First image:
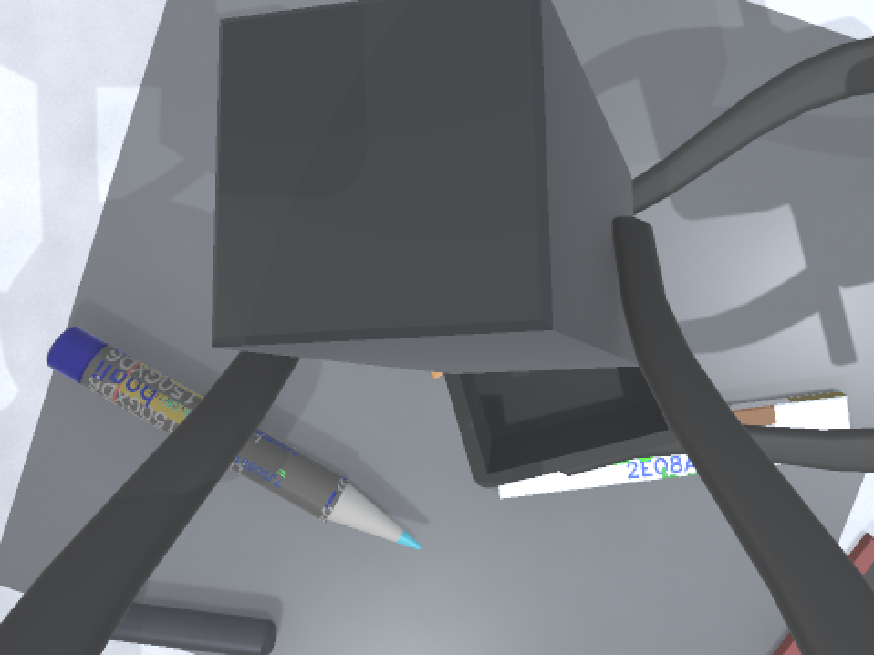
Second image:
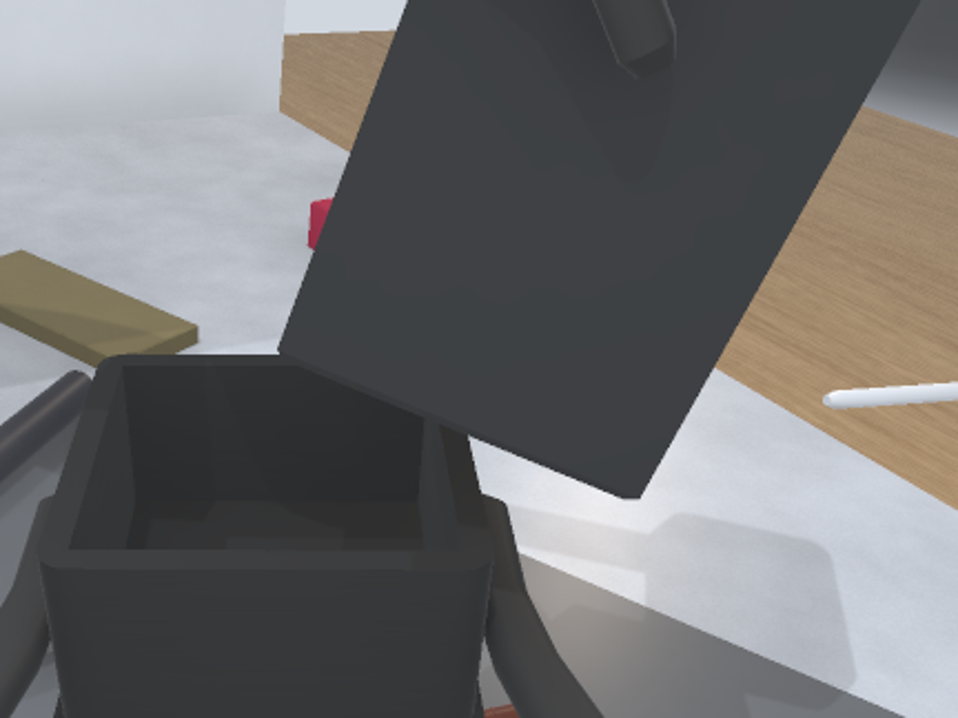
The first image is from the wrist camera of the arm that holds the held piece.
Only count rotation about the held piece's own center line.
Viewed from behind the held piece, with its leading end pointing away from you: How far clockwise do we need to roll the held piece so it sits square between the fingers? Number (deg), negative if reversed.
2
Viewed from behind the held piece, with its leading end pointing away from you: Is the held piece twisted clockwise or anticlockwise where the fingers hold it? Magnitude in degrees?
Anticlockwise, 2°
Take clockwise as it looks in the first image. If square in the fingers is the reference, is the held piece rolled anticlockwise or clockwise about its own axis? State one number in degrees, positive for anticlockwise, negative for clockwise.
2
